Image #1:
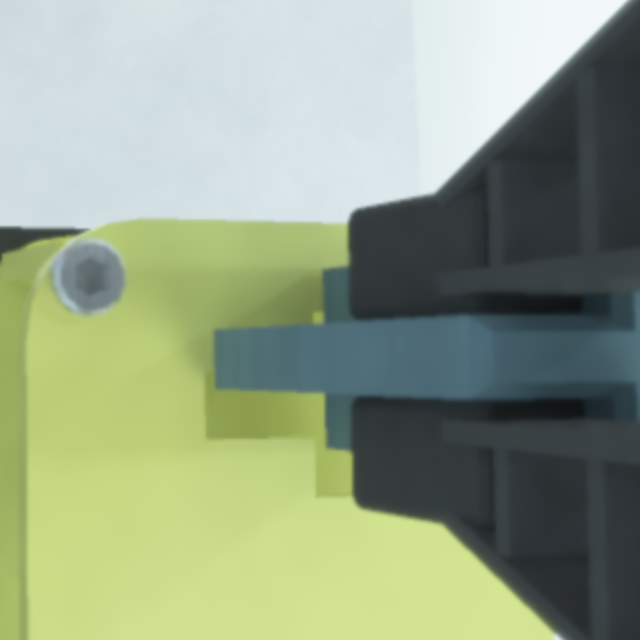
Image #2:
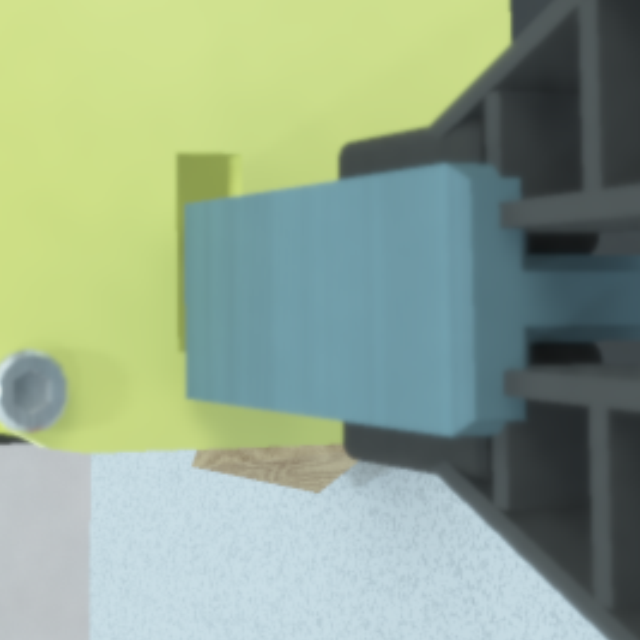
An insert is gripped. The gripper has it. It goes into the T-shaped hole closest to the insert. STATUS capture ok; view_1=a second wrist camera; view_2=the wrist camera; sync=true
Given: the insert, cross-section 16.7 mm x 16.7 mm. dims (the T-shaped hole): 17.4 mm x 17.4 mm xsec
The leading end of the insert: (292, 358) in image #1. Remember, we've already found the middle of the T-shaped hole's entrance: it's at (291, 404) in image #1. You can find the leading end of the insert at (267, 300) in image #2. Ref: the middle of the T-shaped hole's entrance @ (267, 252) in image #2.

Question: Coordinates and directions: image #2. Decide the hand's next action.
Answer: Move the insert 4 mm up in the image. Then slide it straight in.
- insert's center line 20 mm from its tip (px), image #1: (401, 357)
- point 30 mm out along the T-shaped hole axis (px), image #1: (468, 414)
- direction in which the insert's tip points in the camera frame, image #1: [-0.32, 0.06, 0.95]
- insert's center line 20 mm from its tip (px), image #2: (381, 299)
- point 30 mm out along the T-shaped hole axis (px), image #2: (450, 238)
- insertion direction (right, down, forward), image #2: [-0.32, 0.06, 0.95]
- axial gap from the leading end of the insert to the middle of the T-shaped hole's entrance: 0 mm
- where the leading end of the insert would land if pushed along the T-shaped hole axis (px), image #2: (267, 300)
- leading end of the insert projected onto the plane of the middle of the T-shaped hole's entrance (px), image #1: (291, 358)
